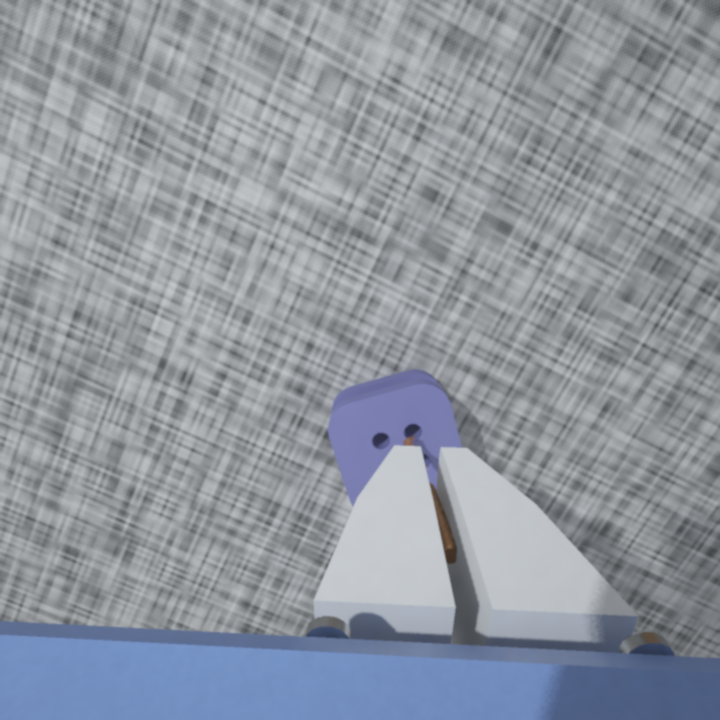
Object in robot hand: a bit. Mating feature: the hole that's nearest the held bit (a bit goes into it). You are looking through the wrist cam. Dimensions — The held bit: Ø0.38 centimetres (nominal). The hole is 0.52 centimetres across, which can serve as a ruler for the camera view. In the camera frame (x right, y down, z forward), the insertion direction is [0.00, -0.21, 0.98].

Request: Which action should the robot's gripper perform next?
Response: Shift the bit 2 mm right and 1 mm closer to the camera. Then slide it straight in.
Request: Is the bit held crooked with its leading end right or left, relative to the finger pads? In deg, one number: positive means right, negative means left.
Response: -4
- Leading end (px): [408, 439]
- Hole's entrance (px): [413, 432]
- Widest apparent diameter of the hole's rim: 18 px
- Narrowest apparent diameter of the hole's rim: 17 px
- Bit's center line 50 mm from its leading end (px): [449, 552]
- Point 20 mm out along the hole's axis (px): [422, 462]
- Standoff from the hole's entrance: 3 mm
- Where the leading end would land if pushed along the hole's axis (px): [407, 436]
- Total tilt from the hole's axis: 2°
